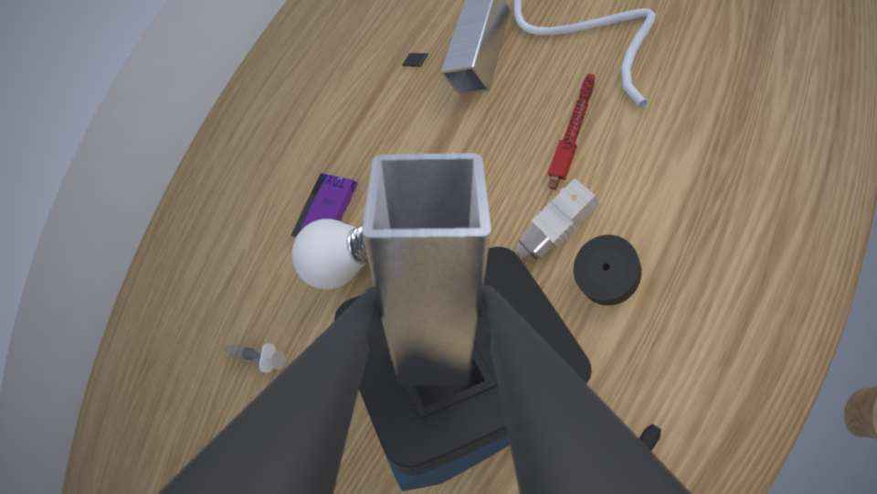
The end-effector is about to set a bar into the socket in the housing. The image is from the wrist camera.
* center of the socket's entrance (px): (441, 366)
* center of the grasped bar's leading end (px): (433, 352)
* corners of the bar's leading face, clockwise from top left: (399, 322), (467, 321), (470, 384), (396, 385)
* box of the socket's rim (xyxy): [398, 328, 485, 407]
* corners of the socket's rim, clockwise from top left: (398, 351), (457, 328), (485, 380), (424, 407)
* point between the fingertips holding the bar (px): (430, 291)
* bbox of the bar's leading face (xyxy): [396, 321, 470, 385]
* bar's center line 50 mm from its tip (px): (430, 287)
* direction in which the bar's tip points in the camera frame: [0.02, 0.64, 0.77]
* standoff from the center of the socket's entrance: 18.8 mm
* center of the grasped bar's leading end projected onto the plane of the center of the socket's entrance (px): (433, 369)
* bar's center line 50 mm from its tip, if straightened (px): (431, 286)
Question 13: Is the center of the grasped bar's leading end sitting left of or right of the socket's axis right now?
left
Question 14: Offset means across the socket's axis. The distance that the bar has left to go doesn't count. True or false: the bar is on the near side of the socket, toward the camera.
True
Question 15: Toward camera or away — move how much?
1.8 mm away from the camera.
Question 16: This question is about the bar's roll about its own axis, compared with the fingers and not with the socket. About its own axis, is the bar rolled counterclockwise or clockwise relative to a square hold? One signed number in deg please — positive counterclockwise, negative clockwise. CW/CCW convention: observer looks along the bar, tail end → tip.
0
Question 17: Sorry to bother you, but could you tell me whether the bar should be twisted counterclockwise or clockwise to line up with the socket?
Counterclockwise
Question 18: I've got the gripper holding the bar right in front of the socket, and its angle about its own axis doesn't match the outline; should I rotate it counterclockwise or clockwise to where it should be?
Rotate it 24° counterclockwise.
